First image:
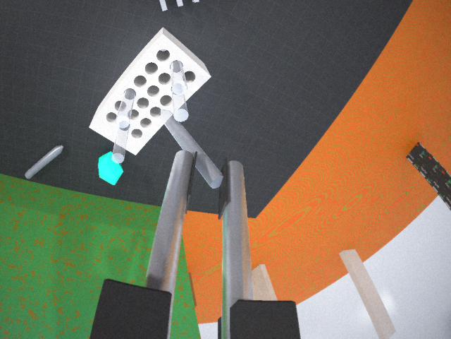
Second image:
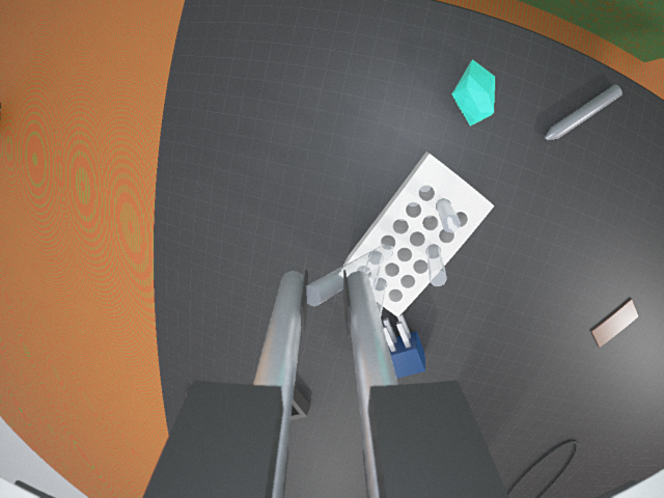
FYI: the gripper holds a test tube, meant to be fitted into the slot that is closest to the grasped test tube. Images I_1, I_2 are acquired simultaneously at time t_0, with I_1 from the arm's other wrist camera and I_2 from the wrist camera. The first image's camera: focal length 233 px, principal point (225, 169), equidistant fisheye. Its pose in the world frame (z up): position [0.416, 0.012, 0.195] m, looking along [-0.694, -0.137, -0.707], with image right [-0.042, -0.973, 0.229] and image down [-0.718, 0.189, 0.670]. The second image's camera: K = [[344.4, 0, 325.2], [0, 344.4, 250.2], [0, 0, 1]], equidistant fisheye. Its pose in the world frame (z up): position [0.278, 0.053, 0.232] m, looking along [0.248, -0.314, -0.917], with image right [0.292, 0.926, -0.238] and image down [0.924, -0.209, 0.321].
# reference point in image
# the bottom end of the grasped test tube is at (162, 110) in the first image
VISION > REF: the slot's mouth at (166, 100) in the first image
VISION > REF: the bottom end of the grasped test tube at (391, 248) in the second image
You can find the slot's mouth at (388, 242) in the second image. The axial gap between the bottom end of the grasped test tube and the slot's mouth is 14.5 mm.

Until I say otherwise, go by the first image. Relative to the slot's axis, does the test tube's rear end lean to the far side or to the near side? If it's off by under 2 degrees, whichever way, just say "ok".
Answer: far side
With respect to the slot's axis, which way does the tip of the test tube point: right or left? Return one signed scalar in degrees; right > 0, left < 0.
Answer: -21
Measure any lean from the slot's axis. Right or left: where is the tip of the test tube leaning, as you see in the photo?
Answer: left
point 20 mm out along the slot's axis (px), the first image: (166, 112)
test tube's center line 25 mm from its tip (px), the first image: (176, 128)
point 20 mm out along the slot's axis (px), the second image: (385, 253)
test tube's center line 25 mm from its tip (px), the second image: (371, 260)
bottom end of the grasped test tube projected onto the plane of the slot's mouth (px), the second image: (393, 240)
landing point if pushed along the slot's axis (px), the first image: (162, 101)
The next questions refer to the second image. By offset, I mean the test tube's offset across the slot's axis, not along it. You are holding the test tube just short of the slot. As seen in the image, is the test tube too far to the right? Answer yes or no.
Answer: Yes
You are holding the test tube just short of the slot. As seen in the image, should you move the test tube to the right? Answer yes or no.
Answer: No
